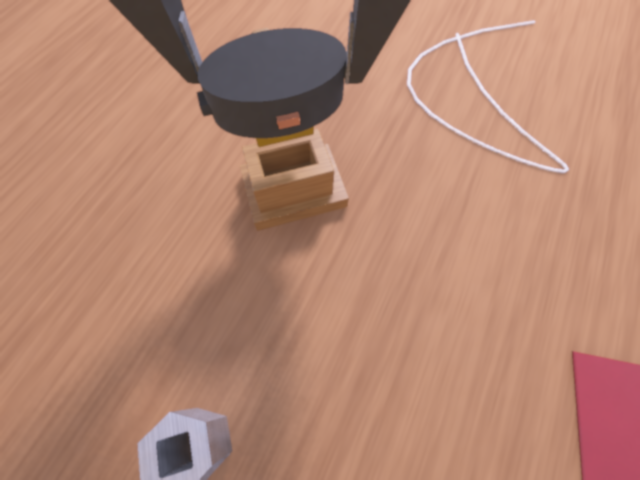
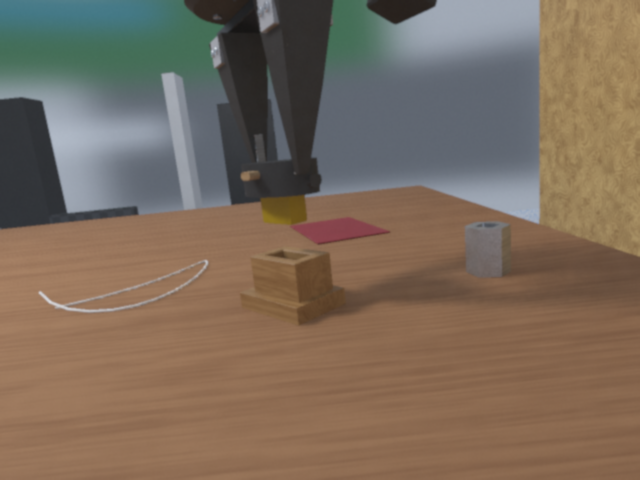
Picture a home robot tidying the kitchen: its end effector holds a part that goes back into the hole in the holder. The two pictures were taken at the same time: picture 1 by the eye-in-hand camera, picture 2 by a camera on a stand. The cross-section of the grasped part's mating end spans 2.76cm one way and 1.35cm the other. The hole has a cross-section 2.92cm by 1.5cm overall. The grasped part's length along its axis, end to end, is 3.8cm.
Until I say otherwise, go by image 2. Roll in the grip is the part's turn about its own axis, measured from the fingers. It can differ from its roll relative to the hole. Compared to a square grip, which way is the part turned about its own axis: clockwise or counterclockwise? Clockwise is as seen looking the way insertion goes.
Counterclockwise
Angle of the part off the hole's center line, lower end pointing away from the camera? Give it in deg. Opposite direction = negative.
0
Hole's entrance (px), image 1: (287, 158)
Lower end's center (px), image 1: (283, 131)
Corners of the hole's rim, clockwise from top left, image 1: (257, 153), (309, 141), (317, 162), (264, 176)
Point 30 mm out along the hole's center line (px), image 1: (281, 118)
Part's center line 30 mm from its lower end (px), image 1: (275, 80)
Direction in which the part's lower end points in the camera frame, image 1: [0.00, 0.39, 0.92]
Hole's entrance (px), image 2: (289, 254)
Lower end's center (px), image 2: (285, 222)
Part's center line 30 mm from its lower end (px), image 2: (279, 174)
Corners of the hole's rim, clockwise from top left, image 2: (266, 254), (283, 249), (313, 253), (295, 259)
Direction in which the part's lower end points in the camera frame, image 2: [0.10, 0.97, 0.21]
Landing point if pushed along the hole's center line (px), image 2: (289, 254)
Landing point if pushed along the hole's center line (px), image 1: (286, 157)
